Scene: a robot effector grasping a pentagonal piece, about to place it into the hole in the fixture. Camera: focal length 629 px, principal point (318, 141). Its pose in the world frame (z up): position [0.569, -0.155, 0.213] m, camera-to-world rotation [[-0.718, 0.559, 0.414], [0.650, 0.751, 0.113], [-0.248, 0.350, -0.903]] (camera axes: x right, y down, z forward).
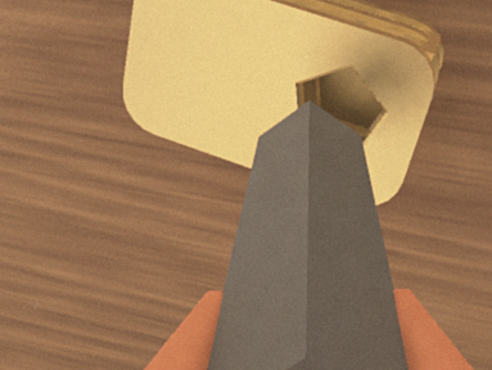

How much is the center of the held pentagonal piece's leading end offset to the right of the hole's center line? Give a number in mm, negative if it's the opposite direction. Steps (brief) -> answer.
Tip at (310, 151), hole at (337, 112)
Gap along the axis ≈ 33.0 mm
Pushed straight in, it lands at (339, 111)
Its miss has a component of 1.3 px to the right
Scale that way ≈ 3.29 px/mm
Offset = 1.3 / 3.29 = 0.4 mm
Answer: 0.4
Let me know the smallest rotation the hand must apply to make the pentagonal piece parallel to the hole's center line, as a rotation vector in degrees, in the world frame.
[10, 11, 0]
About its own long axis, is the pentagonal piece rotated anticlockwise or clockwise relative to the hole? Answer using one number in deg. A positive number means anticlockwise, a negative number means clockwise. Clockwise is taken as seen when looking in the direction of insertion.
15
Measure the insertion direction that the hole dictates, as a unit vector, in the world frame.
[0.00, 0.00, -1.00]
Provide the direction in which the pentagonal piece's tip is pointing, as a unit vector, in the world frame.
[0.20, -0.17, -0.97]
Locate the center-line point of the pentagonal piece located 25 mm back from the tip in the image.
(309, 194)
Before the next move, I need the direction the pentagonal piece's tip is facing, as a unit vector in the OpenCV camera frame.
[-0.01, -0.35, 0.94]
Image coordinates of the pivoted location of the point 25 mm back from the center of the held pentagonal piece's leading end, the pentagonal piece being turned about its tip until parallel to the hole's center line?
(279, 194)
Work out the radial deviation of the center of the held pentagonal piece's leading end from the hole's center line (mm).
0.6
